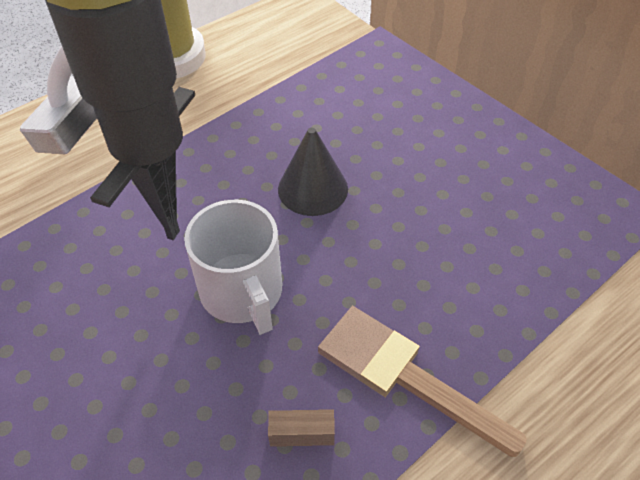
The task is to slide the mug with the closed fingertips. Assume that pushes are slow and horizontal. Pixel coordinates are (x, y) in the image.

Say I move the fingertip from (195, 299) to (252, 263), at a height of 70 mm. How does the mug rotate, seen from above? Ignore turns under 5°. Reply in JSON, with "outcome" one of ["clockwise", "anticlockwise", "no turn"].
{"outcome": "anticlockwise"}
